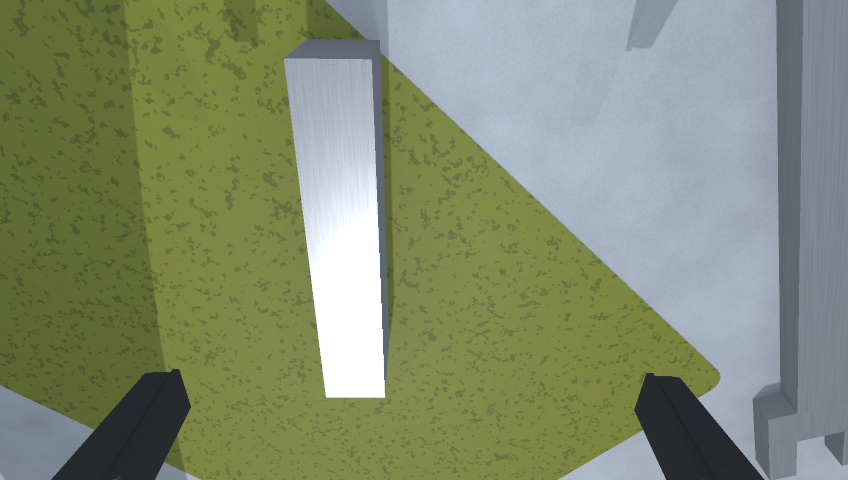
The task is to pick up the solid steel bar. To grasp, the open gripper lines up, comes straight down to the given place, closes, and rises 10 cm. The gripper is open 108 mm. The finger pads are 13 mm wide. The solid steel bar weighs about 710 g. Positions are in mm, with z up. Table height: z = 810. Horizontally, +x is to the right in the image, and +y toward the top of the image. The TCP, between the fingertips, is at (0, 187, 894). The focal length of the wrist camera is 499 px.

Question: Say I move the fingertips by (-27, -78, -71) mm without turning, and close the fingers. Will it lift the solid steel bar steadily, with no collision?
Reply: No

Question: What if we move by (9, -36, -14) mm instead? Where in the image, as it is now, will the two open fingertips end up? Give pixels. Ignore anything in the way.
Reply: (263, 437) and (625, 440)

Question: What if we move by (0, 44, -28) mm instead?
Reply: (189, 168) and (635, 174)
